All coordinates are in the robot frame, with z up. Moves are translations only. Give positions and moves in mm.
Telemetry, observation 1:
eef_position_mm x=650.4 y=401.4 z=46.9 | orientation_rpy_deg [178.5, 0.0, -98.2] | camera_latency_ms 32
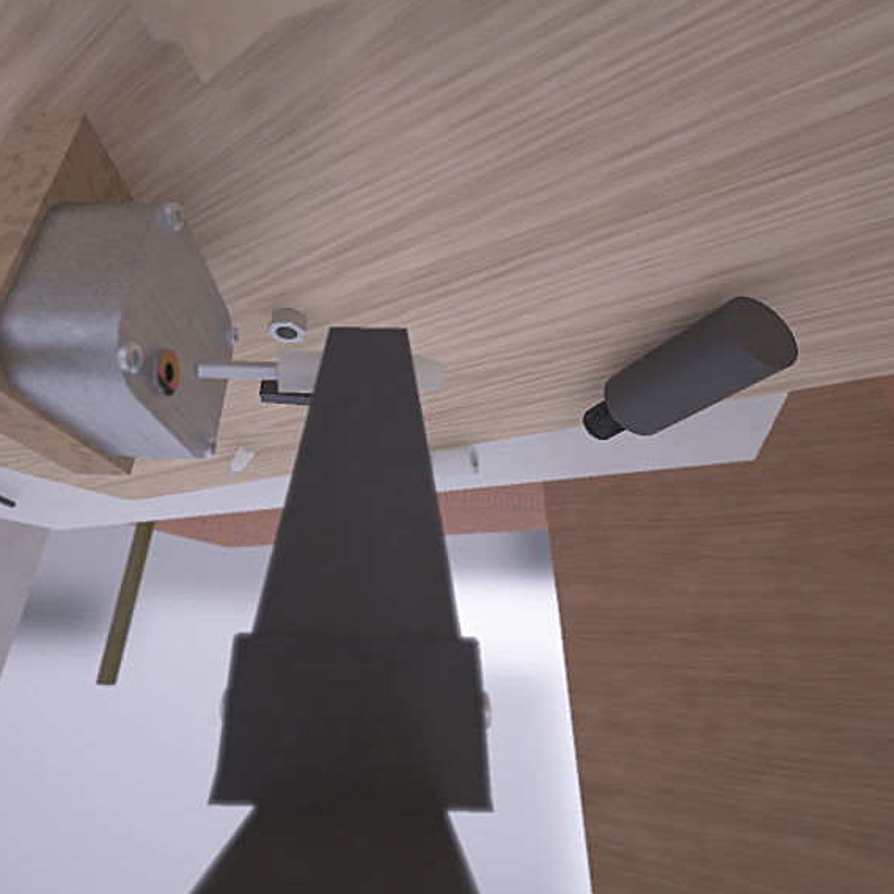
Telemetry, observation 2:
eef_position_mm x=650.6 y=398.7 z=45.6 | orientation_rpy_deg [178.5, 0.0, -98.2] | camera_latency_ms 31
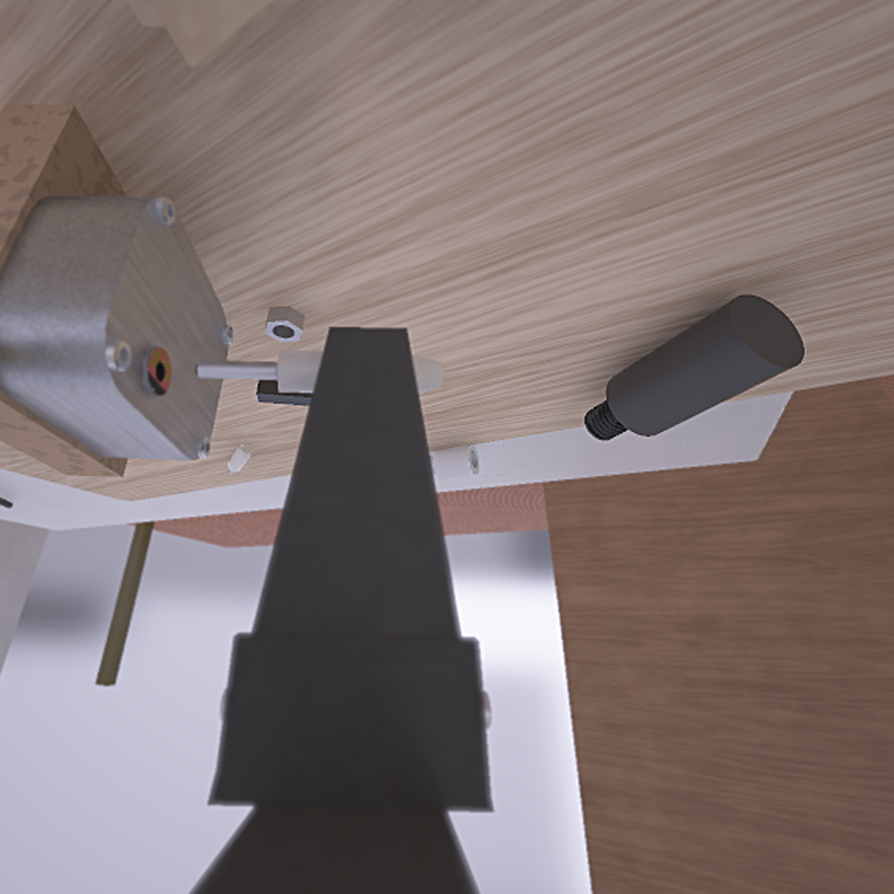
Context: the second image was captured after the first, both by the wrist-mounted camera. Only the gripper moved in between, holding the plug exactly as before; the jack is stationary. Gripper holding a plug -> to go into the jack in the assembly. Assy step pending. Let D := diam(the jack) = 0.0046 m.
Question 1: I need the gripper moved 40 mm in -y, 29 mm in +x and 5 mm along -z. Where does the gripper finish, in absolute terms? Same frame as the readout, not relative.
x=679.6 y=358.7 z=40.6
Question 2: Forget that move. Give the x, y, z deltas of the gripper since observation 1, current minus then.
x=0.2 y=-2.7 z=-1.3
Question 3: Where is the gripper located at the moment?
x=650.6 y=398.7 z=45.6
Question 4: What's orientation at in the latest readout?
[178.5, 0.0, -98.2]
